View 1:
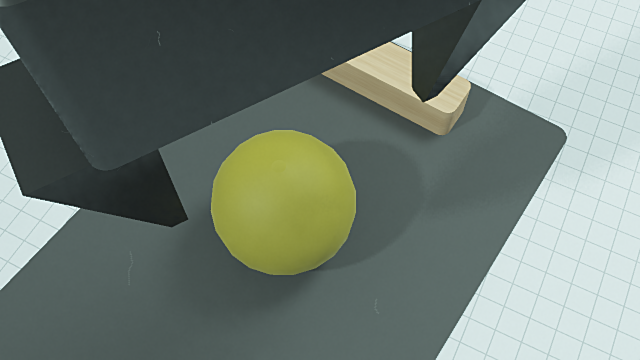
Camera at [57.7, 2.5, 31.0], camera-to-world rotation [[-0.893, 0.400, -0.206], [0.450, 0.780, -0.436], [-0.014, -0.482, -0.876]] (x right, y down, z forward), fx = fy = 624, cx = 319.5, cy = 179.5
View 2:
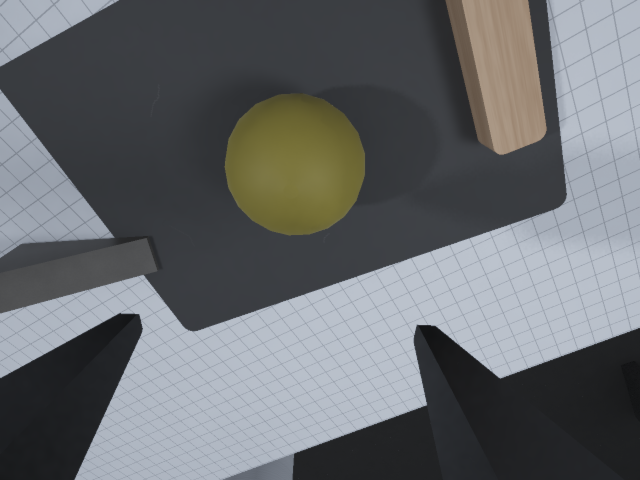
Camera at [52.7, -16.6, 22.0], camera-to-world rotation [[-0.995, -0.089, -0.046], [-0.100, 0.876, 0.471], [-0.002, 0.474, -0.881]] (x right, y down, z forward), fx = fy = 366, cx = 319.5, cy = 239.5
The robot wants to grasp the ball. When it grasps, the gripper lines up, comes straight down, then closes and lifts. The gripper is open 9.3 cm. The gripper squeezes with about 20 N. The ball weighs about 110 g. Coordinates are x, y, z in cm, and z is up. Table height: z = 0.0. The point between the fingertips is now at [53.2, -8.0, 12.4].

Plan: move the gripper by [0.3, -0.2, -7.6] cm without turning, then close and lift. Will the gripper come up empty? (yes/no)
yes

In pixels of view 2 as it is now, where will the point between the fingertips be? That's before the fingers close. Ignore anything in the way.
[288, 223]

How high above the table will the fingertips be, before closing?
4.8 cm

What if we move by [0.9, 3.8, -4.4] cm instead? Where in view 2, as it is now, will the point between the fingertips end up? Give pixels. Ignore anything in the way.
[265, 323]

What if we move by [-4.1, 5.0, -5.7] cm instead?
[360, 332]

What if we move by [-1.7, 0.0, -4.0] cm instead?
[326, 267]

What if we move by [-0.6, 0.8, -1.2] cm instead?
[296, 322]
